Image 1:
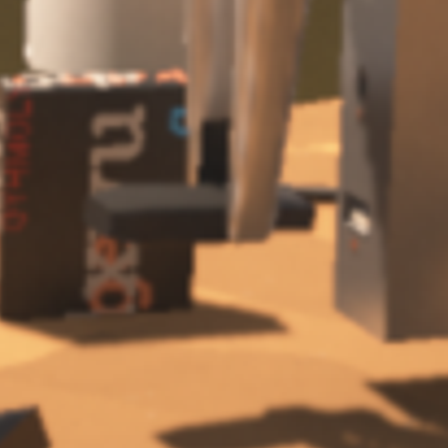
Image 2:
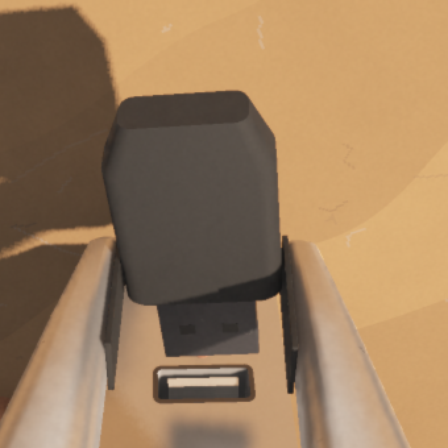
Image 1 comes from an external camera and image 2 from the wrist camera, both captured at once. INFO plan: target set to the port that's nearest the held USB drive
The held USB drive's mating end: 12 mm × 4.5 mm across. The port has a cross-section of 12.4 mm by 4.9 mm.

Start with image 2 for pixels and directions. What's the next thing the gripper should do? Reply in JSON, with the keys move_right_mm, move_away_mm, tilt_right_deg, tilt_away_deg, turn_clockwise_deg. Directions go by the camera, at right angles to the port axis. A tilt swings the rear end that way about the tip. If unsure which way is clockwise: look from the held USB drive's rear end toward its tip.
{"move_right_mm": -1.0, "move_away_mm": 0.9, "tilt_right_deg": 5, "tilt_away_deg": 4, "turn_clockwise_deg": -3}
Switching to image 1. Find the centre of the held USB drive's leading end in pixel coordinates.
[303, 211]
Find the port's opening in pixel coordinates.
[356, 214]
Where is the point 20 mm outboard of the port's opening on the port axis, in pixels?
[249, 222]
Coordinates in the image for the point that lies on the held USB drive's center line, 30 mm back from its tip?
[145, 215]
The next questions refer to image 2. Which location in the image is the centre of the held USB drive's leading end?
[212, 342]
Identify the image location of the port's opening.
[203, 383]
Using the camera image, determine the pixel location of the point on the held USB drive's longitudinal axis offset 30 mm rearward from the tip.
[191, 172]
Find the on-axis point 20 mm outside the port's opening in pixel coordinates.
[205, 279]
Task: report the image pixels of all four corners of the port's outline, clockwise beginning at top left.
[157, 369], [248, 368], [251, 397], [157, 399]
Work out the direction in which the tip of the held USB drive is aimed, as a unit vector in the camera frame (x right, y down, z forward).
[0.10, 0.76, 0.65]
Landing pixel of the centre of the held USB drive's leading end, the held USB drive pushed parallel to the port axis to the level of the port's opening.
[211, 389]
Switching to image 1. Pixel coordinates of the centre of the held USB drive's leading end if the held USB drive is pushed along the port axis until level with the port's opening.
[354, 208]
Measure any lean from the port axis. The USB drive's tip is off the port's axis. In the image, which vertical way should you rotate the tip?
Up
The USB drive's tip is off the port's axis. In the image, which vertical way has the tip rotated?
Down
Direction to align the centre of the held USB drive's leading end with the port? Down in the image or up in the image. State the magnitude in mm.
Down, 1 mm
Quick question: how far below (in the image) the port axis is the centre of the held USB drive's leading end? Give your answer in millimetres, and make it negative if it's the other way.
-1
